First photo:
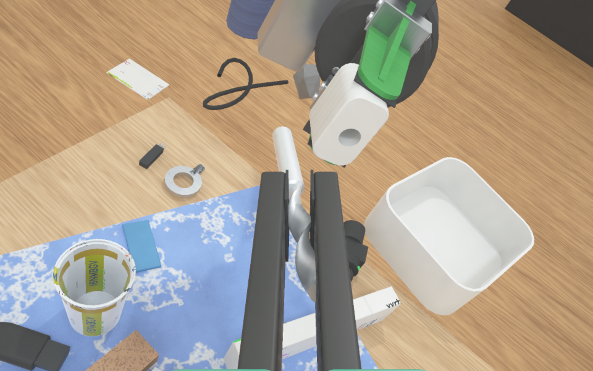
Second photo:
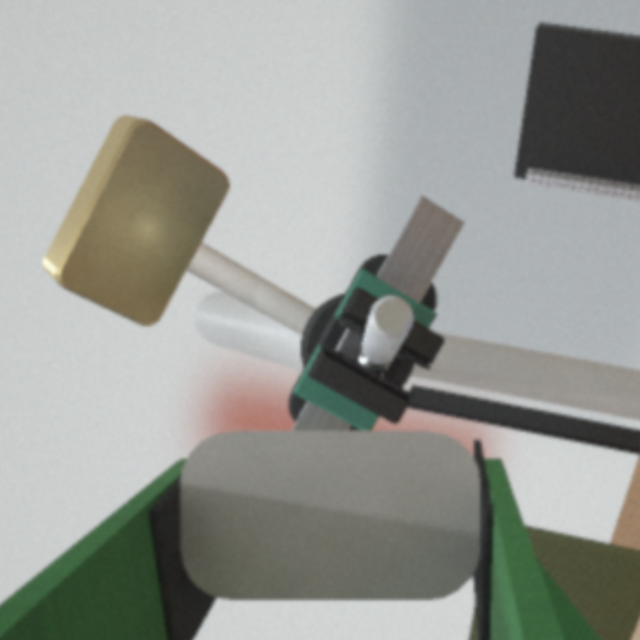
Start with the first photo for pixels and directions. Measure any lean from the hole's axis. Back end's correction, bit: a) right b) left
b

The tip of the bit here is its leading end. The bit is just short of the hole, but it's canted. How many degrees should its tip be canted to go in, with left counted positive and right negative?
-6°

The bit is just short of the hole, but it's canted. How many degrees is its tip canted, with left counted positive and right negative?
+6°

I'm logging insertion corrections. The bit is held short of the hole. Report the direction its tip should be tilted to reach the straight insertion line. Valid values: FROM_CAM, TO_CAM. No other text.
TO_CAM

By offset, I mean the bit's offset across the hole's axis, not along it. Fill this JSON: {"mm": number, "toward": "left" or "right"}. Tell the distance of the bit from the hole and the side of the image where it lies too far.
{"mm": 27, "toward": "left"}

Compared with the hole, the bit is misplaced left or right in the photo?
Left

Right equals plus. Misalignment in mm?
-27 mm

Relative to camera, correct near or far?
Far

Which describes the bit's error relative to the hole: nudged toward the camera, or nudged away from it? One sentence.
It's nudged toward the camera.
